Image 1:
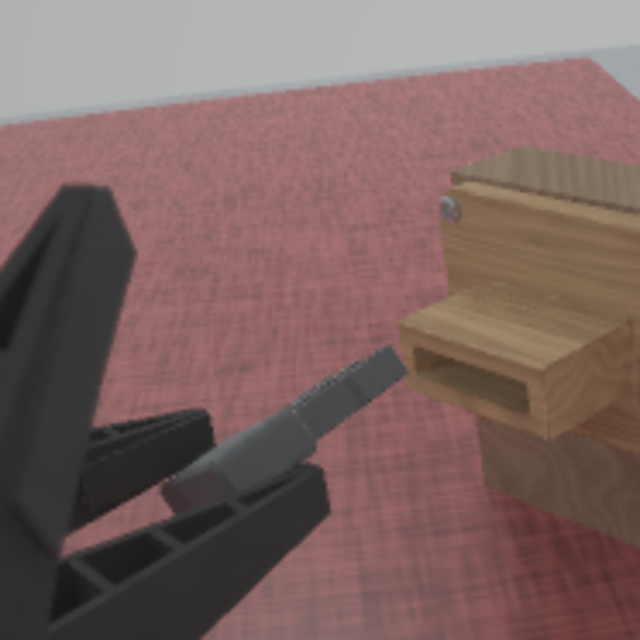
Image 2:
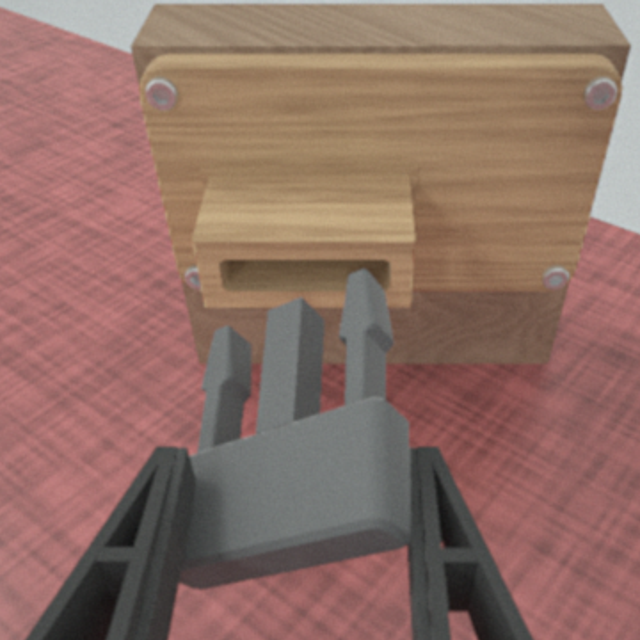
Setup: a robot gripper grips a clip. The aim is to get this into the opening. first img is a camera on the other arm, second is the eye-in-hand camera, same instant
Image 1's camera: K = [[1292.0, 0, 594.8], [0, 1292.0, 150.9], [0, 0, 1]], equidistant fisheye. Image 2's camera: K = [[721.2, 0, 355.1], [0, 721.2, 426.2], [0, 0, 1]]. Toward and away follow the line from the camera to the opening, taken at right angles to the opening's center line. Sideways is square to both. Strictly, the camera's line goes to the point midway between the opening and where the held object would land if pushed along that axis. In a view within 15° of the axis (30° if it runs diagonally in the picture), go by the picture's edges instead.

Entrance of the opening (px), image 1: [469, 379]
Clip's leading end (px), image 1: [366, 374]
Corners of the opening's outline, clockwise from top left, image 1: [412, 344], [527, 383], [530, 416], [416, 375]
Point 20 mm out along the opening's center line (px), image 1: [405, 412]
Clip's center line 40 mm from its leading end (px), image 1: [221, 478]
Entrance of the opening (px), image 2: [305, 275]
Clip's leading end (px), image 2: [296, 313]
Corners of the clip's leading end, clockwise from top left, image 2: [213, 331], [365, 268], [386, 293], [238, 351]
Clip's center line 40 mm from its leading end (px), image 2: [281, 518]
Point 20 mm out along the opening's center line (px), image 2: [300, 334]
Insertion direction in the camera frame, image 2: [0.00, -0.73, 0.68]
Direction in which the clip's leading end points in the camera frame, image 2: [0.01, -0.85, 0.52]
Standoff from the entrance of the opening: 29.6 mm
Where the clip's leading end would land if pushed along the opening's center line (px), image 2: [305, 223]
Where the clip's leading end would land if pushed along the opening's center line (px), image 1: [465, 328]
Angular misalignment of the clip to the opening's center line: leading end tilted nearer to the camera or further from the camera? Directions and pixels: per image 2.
Nearer
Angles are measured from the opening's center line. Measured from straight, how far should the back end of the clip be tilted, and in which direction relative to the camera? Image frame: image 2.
11°, toward the camera
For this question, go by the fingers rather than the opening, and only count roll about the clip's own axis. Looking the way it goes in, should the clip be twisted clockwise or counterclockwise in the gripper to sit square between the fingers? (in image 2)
It should be twisted clockwise in the gripper.
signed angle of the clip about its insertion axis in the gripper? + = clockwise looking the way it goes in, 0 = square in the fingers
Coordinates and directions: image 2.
-31°
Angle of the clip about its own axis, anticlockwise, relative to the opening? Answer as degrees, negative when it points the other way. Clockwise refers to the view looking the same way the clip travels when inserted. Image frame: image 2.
31
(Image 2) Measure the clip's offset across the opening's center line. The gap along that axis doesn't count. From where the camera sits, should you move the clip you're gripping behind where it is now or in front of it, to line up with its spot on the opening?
Behind
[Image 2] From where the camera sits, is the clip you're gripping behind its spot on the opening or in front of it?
In front
